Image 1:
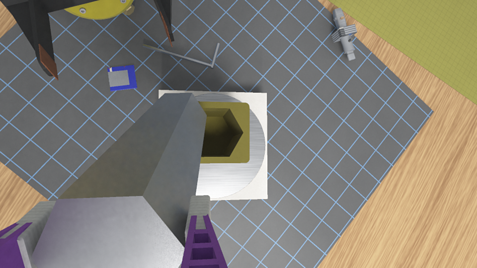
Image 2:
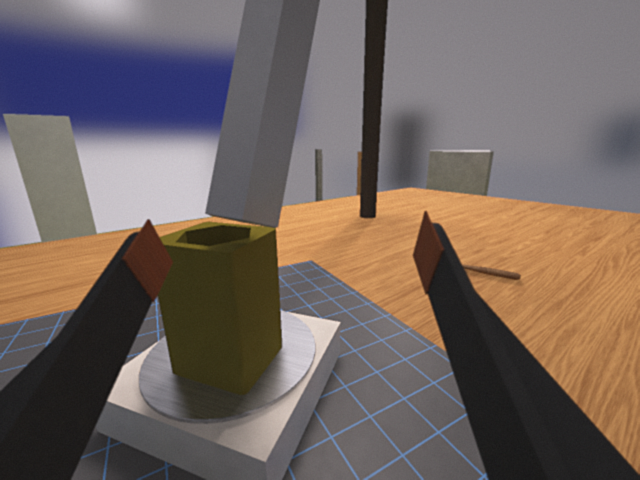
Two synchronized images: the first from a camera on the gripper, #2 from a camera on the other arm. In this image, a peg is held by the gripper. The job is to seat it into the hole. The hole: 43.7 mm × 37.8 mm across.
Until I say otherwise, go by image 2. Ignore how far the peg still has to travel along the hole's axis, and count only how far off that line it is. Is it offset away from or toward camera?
Toward
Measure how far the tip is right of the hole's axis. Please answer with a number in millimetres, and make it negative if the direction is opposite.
14.1
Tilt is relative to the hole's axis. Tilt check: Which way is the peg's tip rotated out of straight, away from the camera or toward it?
The tip is rotated 15° toward the camera.
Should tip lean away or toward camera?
away
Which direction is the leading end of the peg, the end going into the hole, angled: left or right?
left
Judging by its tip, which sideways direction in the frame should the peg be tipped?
Right
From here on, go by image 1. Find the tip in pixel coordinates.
(180, 115)
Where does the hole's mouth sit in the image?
(215, 132)
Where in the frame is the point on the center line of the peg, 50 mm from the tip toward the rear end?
(168, 138)
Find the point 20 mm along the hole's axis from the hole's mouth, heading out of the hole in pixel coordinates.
(217, 130)
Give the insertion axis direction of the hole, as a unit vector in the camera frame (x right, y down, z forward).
[-0.15, 0.05, 0.99]
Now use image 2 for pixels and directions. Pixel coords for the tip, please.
(242, 221)
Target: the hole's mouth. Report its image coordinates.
(216, 234)
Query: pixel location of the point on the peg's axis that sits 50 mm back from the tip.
(261, 122)
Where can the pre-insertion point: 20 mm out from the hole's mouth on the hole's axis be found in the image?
(211, 199)
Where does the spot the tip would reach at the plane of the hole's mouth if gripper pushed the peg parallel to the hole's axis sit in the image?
(245, 244)
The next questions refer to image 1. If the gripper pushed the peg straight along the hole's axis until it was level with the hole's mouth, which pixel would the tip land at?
(180, 117)
